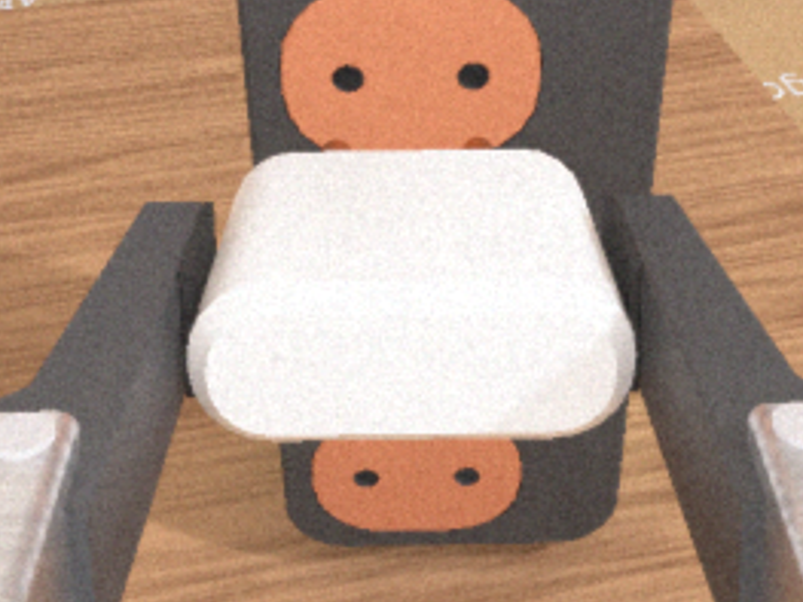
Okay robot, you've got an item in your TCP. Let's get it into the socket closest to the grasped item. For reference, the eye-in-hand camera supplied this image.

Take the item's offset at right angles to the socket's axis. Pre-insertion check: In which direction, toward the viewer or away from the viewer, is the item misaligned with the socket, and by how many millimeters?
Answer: Toward the viewer, 1.8 mm
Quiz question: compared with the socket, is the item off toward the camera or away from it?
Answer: Toward it
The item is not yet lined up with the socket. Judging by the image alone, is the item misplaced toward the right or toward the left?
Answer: Toward the left
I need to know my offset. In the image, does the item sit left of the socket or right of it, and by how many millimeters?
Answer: Left of it, 0.9 mm
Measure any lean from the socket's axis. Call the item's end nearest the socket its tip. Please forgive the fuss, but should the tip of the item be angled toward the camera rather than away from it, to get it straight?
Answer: Yes
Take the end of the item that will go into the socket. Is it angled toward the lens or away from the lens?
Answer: Away from the lens
